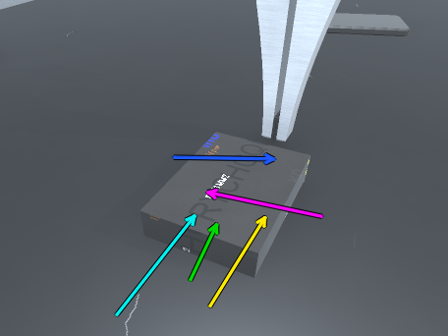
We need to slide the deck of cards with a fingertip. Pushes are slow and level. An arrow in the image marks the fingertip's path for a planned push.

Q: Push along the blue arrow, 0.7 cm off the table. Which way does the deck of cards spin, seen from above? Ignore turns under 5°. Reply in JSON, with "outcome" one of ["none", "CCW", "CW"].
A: {"outcome": "CW"}
